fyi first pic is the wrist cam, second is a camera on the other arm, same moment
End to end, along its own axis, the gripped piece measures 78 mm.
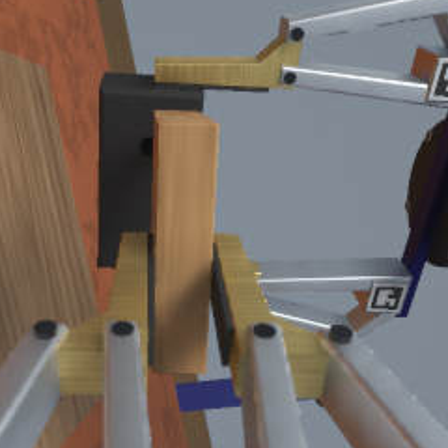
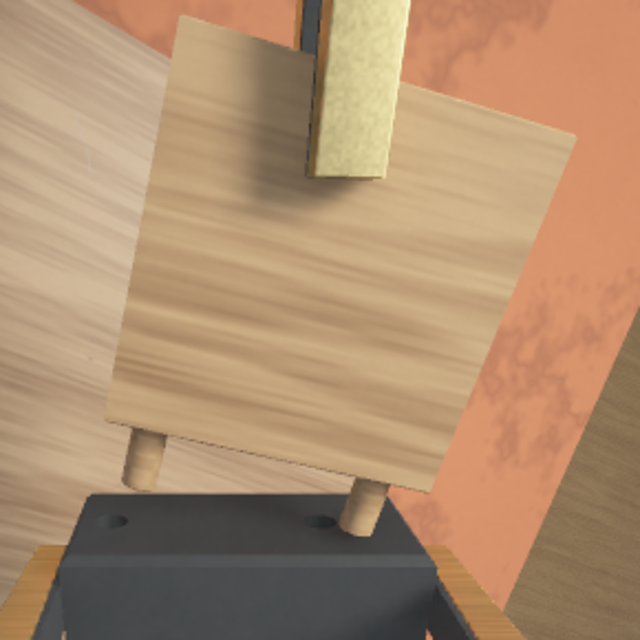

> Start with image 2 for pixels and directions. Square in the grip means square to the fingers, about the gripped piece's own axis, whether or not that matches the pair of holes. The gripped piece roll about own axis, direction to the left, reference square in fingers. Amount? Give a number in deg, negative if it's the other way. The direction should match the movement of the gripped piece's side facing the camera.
0

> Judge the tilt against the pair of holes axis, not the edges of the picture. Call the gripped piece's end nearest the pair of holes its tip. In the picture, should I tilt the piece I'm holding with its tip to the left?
No

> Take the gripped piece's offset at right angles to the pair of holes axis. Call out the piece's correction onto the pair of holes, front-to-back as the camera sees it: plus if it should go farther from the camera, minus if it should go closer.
+8.7 mm

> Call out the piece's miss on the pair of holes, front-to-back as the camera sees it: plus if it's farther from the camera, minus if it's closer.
-8.7 mm

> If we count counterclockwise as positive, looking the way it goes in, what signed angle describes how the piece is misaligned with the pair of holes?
2°

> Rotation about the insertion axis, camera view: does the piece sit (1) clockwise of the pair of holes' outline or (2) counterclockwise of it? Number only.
2
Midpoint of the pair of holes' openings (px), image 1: [146, 203]
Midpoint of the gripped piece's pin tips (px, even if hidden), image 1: [170, 196]
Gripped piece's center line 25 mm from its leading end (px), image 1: [173, 211]
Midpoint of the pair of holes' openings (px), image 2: [215, 521]
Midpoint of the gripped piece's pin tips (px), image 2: [248, 508]
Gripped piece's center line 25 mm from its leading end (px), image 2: [282, 394]
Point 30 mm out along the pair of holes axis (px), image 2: [217, 390]
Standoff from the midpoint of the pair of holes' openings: 6.9 mm
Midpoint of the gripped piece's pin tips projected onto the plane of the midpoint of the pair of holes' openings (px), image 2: [247, 538]
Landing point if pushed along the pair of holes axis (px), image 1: [170, 189]
